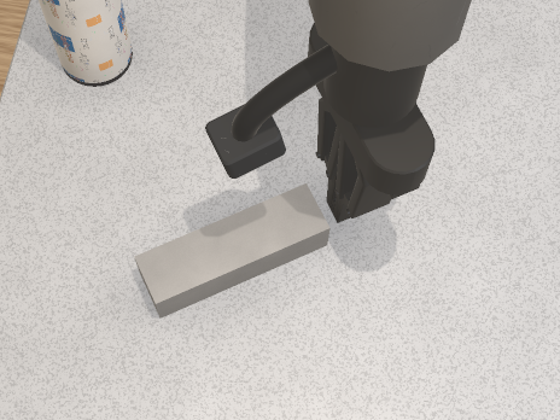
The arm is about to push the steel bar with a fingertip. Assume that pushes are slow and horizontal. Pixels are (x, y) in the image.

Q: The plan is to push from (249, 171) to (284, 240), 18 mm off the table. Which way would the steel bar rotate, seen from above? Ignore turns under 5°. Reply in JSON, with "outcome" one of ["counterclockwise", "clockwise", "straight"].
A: {"outcome": "clockwise"}

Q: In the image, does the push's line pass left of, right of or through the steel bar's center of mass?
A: Right of it

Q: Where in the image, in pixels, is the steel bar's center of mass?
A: (233, 250)
